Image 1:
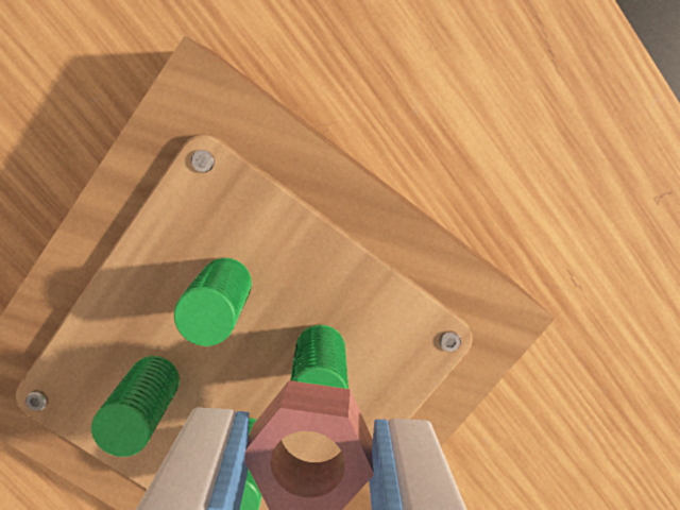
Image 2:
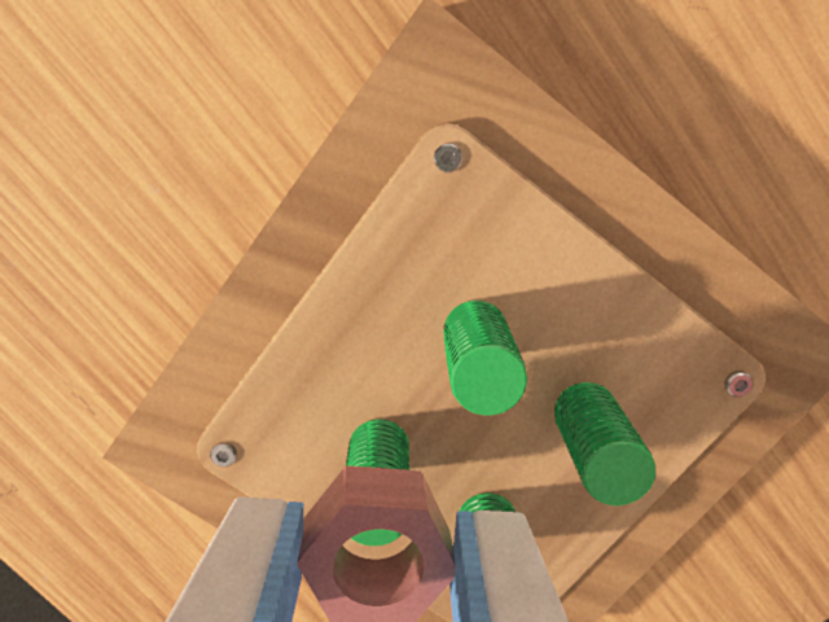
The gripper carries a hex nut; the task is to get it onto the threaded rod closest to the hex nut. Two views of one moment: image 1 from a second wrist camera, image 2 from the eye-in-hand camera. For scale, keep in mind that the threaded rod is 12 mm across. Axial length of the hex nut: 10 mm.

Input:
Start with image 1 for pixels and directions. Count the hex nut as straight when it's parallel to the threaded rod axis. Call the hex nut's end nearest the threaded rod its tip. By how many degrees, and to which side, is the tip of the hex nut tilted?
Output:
4° to the right
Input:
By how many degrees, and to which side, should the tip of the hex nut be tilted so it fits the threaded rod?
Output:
4° to the left
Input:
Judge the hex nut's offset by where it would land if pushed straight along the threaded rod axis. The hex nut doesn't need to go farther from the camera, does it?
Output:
No, it doesn't.
